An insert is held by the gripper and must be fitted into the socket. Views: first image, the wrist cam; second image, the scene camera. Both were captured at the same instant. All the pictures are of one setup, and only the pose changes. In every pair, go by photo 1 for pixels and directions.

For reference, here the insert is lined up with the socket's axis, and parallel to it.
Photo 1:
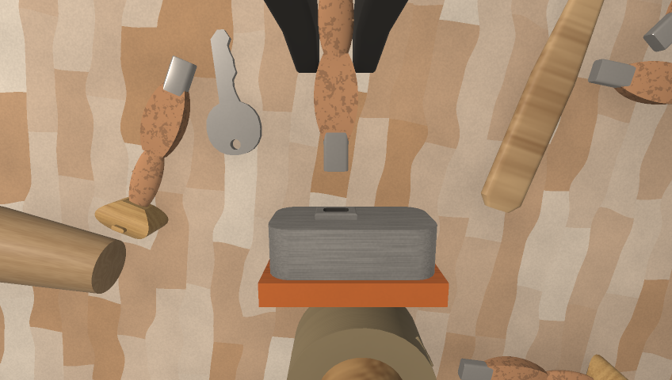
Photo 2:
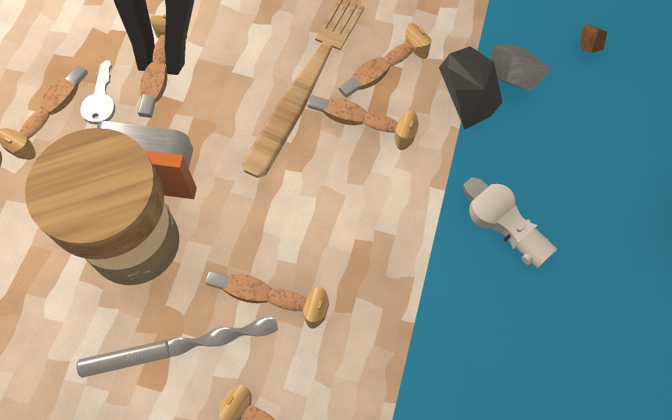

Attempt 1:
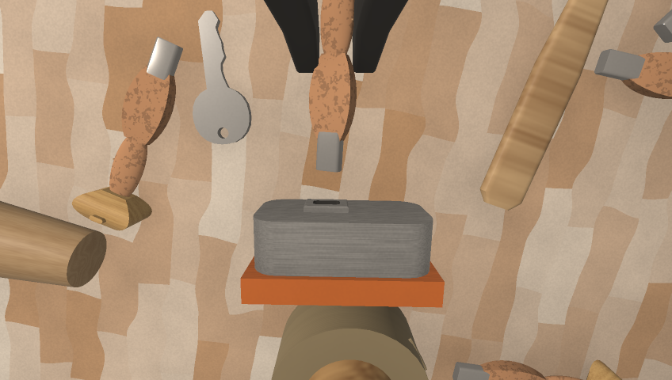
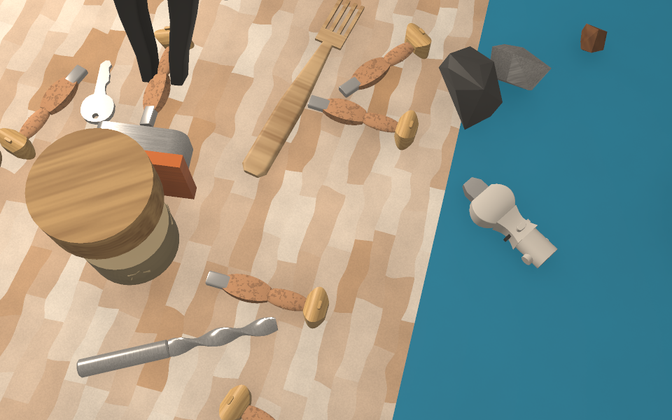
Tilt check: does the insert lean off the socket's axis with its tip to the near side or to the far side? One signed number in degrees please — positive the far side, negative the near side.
-0.1

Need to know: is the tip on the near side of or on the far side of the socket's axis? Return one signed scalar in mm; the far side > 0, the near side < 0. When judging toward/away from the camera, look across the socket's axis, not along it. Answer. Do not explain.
5.7

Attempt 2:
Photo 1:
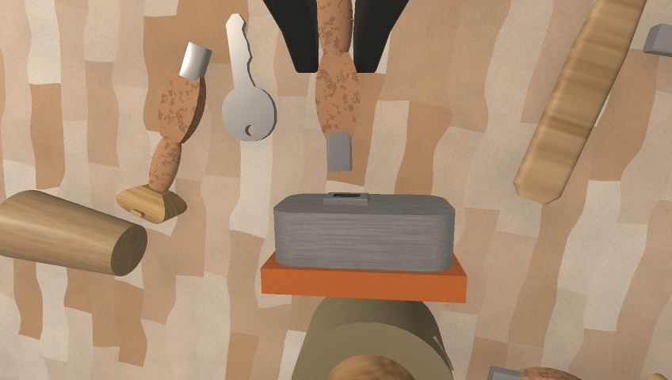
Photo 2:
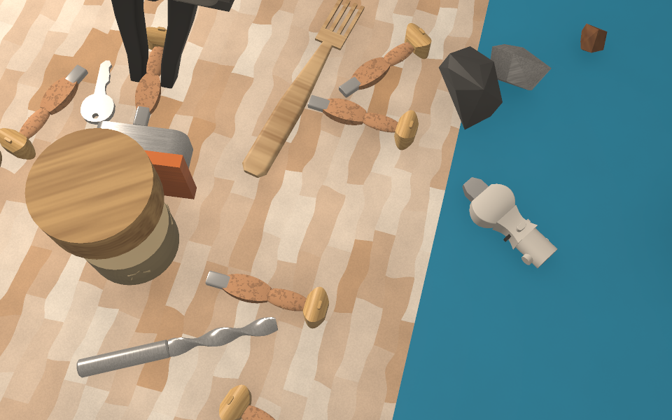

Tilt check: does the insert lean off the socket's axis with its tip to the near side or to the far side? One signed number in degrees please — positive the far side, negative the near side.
-1.3

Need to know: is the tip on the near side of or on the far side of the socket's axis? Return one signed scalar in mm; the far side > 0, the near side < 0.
4.2

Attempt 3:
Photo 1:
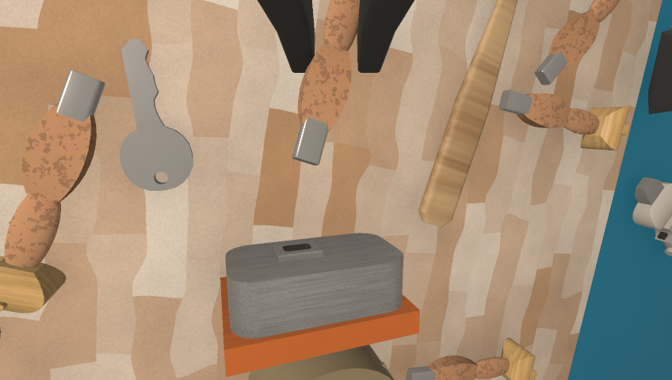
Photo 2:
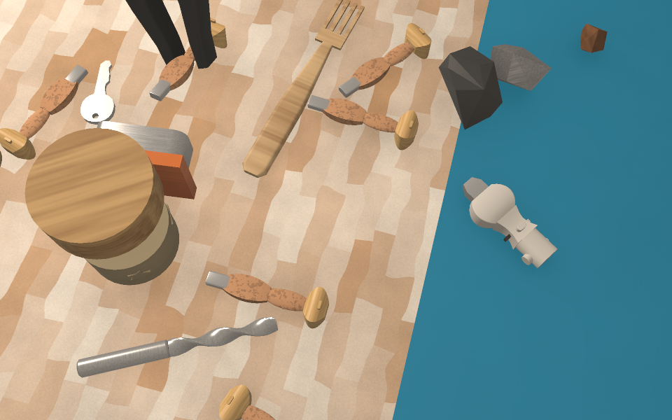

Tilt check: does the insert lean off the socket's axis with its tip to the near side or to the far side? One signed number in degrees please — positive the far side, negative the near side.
-15.2

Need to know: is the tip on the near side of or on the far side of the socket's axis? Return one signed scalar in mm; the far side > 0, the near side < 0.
0.7
